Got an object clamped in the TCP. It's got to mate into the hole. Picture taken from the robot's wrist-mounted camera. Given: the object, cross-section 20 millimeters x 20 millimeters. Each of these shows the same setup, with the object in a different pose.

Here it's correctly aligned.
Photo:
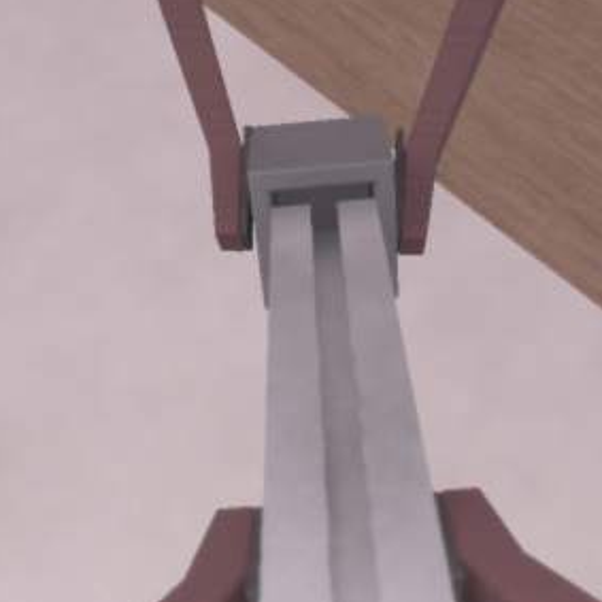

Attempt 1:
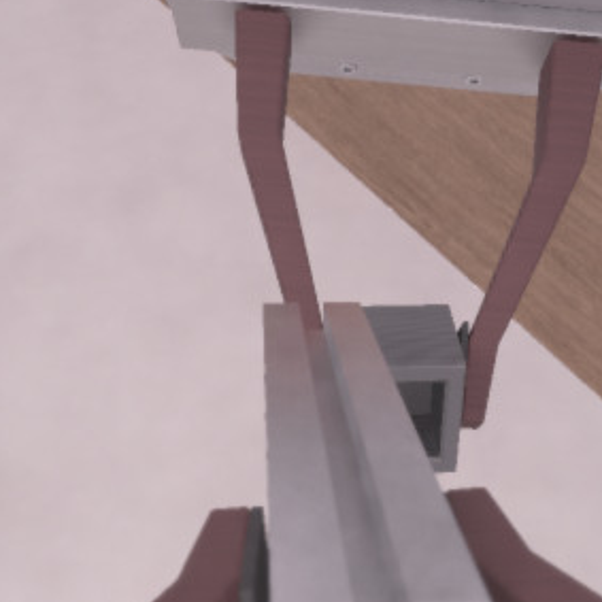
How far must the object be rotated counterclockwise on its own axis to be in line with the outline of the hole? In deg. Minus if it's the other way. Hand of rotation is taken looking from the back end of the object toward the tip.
1.6
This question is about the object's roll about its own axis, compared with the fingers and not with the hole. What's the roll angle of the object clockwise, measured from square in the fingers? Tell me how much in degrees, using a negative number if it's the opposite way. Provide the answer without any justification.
5.4
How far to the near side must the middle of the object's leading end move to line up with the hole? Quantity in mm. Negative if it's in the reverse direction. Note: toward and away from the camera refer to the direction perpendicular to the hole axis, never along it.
-23.7

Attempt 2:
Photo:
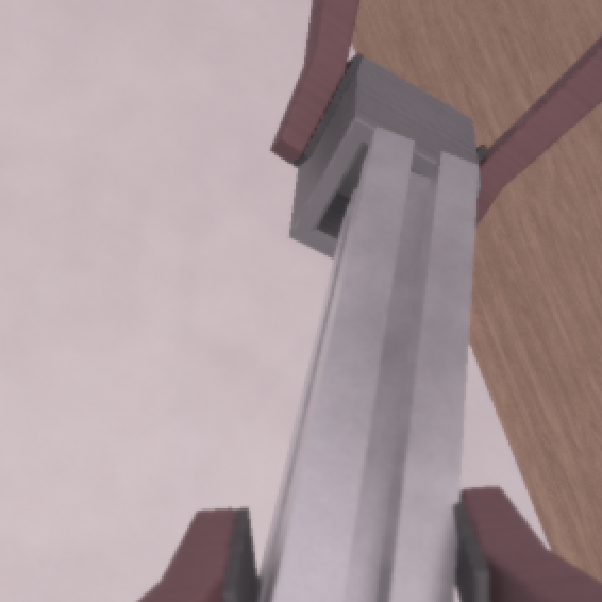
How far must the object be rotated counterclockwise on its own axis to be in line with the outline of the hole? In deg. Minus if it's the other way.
-10.4
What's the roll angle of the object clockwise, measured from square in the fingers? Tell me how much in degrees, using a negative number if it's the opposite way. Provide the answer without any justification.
21.7
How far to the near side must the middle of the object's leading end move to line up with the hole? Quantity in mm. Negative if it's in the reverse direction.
-9.7

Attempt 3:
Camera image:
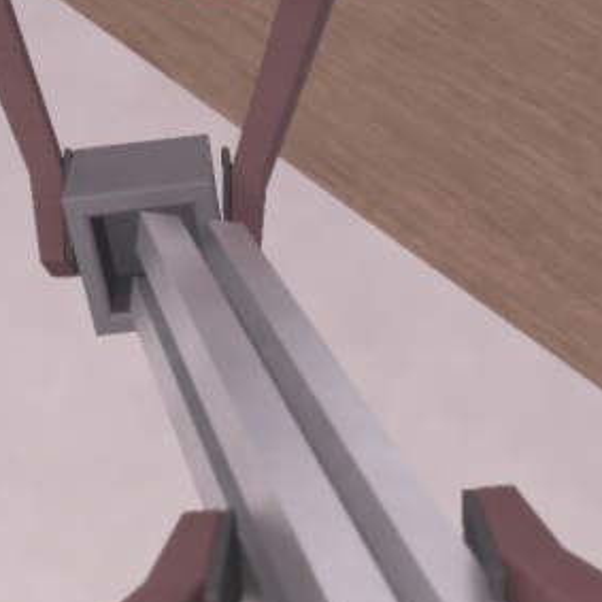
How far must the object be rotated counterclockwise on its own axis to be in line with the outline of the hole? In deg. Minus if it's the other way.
17.4
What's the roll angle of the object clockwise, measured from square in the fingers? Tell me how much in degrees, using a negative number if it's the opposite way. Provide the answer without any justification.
17.5
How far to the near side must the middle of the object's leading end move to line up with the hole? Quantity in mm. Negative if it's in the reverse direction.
-1.6

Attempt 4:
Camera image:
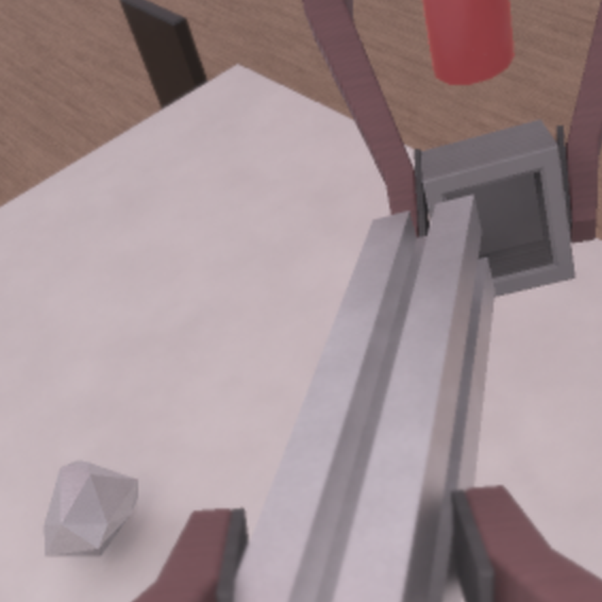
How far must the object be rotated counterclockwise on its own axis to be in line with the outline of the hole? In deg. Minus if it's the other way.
-1.8
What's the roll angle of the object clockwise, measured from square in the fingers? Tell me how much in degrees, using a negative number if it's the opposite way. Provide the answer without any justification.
-13.1
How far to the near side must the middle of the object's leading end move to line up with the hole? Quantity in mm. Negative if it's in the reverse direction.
-5.6

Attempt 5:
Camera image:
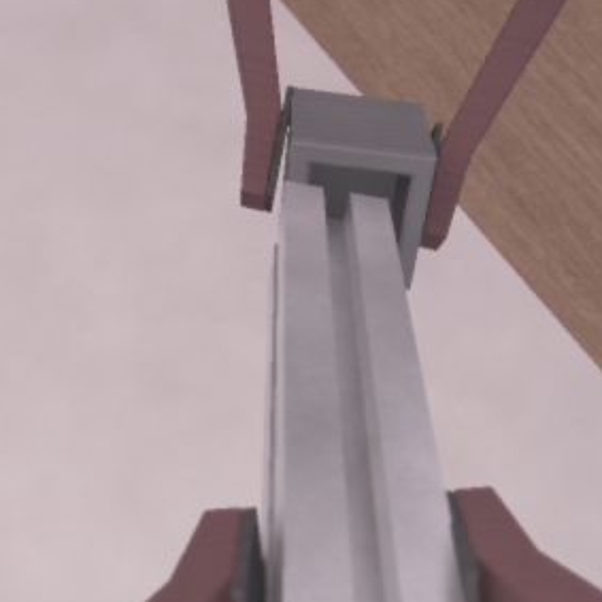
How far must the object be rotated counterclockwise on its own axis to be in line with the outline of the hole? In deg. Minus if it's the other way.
3.9
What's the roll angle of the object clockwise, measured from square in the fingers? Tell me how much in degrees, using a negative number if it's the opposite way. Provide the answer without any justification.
15.5
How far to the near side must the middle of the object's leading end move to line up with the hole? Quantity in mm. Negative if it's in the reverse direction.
-1.5

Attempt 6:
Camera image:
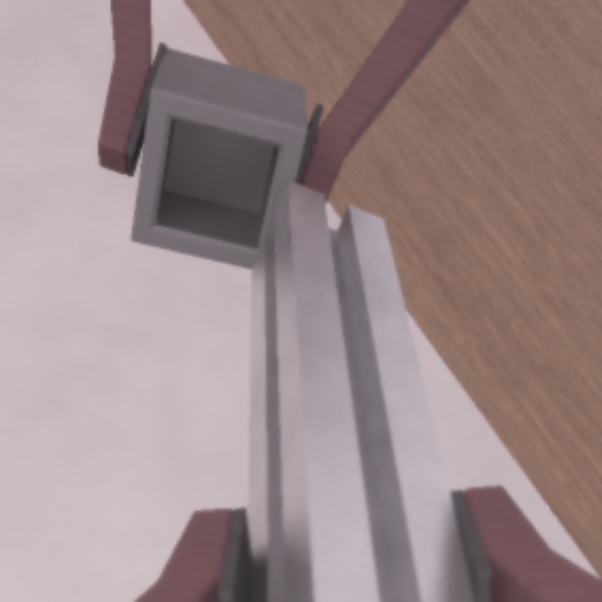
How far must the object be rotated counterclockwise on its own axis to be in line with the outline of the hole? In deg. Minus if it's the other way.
8.3
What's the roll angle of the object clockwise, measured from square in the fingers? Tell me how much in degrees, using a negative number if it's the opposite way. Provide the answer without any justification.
27.6
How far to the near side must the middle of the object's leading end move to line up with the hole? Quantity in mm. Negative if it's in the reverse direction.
9.9

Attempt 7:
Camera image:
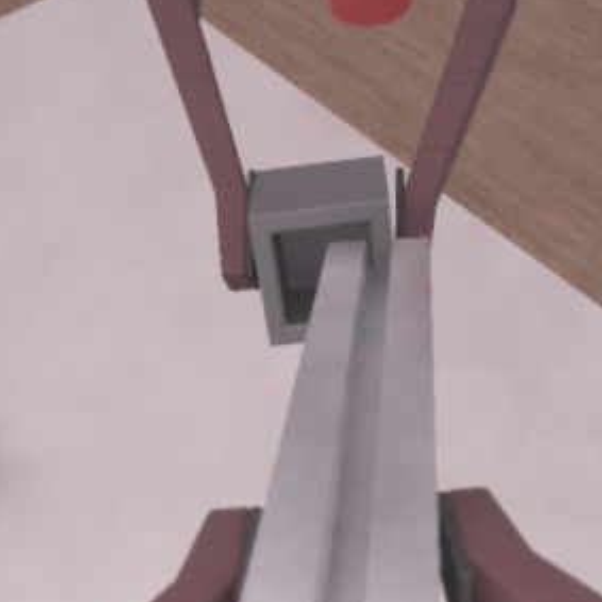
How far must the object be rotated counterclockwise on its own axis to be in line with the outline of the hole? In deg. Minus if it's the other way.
2.5
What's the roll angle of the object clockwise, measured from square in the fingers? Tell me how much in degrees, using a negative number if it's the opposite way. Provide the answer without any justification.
0.3
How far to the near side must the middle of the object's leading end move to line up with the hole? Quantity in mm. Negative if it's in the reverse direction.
0.0
